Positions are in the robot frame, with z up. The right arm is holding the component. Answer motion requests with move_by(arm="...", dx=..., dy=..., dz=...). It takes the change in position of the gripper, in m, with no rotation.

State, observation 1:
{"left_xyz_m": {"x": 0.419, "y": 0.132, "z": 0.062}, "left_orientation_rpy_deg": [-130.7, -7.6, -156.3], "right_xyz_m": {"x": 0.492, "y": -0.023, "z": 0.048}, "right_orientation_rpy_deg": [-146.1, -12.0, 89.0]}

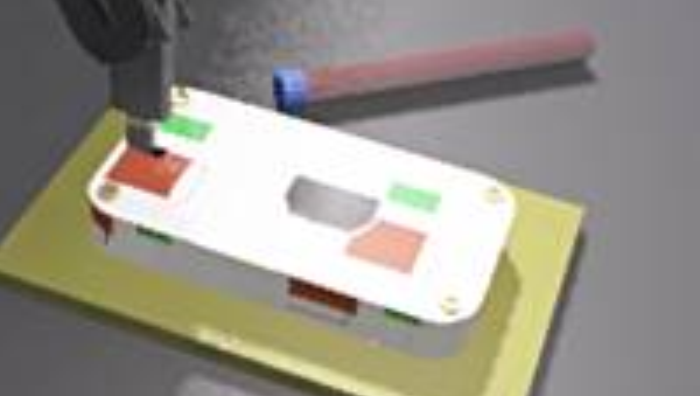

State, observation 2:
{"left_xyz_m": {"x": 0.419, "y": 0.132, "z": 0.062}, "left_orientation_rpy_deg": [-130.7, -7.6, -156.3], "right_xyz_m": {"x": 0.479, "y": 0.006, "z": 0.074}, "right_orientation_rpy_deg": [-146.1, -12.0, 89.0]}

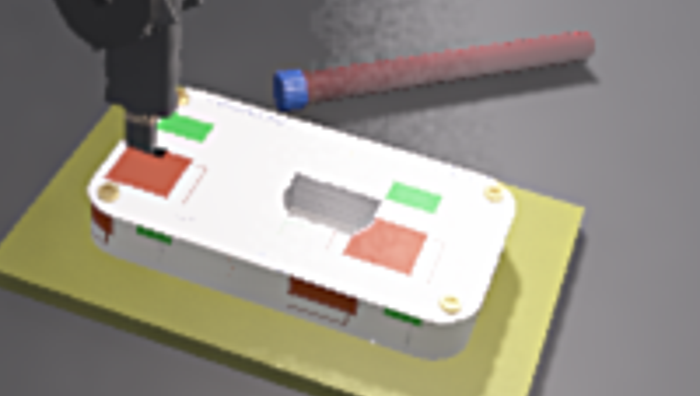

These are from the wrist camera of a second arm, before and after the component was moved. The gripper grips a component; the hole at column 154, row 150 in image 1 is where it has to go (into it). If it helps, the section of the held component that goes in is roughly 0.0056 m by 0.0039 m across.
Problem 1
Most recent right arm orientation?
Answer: [-146.1, -12.0, 89.0]

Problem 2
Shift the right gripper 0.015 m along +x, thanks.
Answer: move_by(arm="right", dx=0.015, dy=0.000, dz=0.000)
